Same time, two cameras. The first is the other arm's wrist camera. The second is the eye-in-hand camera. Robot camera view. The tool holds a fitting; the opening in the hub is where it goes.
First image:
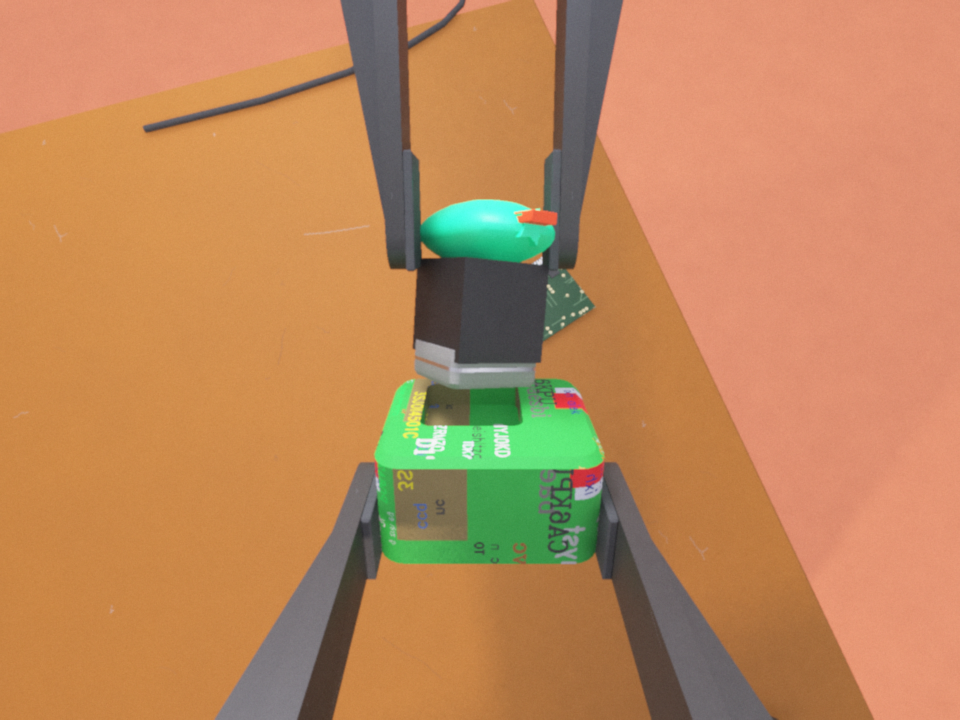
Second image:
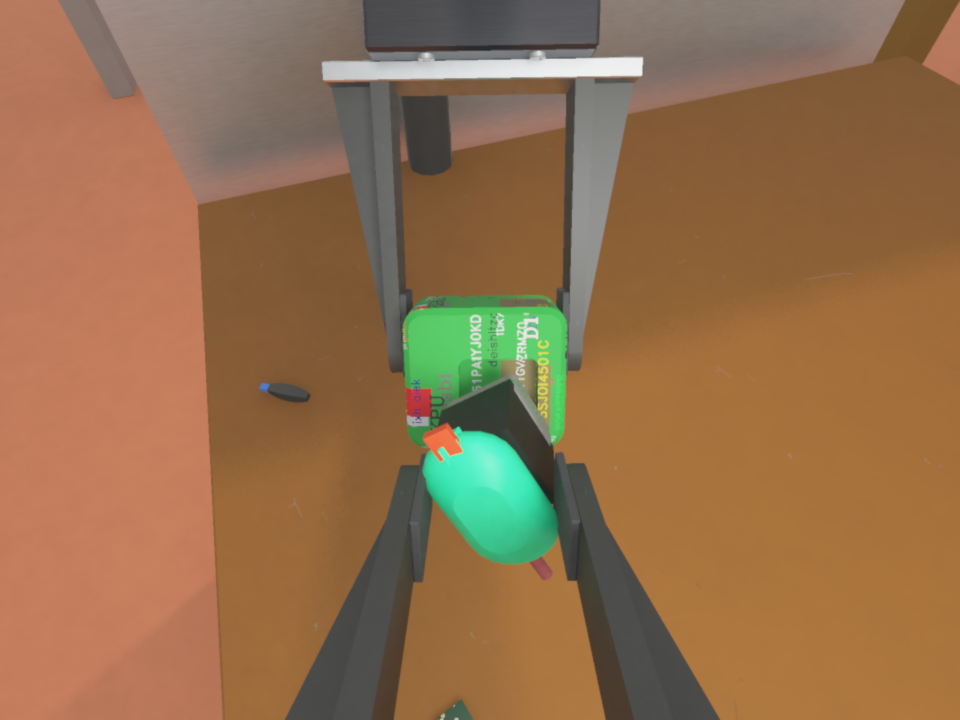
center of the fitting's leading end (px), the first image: (472, 379)
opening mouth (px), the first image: (472, 403)
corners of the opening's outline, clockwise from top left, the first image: (427, 384), (517, 384), (524, 425), (418, 425)
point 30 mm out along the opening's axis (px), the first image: (471, 296)
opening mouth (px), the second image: (498, 396)
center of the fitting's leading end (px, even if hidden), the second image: (498, 416)
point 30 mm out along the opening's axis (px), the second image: (501, 431)
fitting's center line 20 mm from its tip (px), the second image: (495, 454)
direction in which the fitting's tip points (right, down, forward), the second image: [0.07, -0.48, 0.88]
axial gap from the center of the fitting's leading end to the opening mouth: 5 mm
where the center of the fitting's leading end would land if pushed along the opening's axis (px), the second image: (498, 411)
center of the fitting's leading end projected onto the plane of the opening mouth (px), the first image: (472, 395)
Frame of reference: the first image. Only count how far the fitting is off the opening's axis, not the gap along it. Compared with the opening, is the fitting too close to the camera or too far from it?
Too far
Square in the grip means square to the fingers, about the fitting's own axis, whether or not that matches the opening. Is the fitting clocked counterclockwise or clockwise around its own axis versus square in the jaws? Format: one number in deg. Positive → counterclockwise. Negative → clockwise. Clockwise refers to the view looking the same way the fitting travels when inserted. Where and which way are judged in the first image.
30
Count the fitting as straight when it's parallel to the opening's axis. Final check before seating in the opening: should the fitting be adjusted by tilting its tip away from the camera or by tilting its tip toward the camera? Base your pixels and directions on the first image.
It should be adjusted by tilting its tip 14° away from the camera.
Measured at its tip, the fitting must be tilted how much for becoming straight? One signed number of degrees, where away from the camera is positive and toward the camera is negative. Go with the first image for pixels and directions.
+14°
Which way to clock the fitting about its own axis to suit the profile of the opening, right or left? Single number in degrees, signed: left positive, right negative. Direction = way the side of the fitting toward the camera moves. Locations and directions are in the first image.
29
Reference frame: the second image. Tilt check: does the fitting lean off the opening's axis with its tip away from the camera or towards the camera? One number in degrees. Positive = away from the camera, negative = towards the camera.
-13
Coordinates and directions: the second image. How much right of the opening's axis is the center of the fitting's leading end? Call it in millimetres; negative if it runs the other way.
0
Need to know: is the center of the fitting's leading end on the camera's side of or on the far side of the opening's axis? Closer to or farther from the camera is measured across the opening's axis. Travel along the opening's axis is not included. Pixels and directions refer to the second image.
far side
